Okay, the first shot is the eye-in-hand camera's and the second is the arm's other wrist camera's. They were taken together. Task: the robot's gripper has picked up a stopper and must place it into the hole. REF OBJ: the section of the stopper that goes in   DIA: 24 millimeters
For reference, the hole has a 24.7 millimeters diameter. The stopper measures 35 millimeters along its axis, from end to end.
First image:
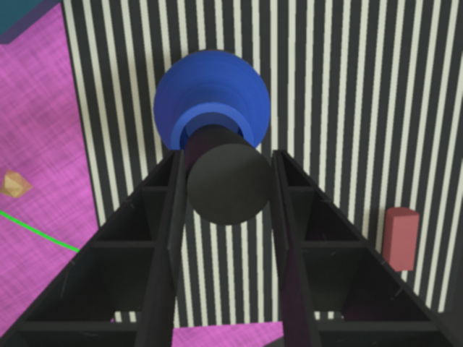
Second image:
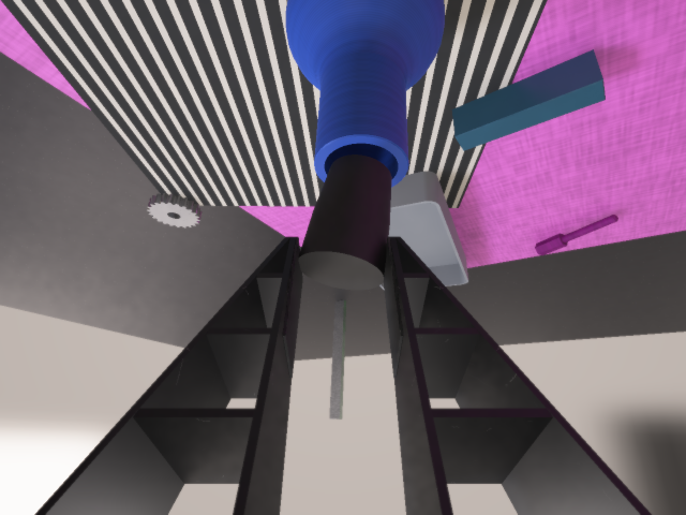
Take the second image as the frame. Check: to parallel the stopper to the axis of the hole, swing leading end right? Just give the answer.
no

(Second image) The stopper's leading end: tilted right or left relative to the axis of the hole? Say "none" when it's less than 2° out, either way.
right

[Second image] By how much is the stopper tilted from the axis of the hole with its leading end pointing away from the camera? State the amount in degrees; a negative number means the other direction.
1

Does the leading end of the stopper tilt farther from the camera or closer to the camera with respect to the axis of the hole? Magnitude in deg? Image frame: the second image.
1° farther

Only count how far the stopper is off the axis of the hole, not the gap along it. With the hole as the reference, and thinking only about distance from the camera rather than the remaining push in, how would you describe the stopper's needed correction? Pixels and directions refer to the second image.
Further from the camera

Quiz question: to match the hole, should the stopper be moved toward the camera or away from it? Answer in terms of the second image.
Away from it
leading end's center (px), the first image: (212, 151)
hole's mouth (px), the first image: (212, 144)
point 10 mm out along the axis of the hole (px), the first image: (212, 151)
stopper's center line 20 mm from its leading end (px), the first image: (222, 169)
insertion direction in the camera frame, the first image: [-0.04, -0.32, 0.95]
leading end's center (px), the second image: (360, 176)
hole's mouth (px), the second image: (361, 168)
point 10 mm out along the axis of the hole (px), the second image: (360, 193)
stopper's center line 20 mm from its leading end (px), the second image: (349, 228)
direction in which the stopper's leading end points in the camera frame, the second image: [0.19, -0.88, 0.43]
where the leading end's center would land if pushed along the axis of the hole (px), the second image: (360, 165)
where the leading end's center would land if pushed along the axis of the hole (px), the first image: (212, 147)
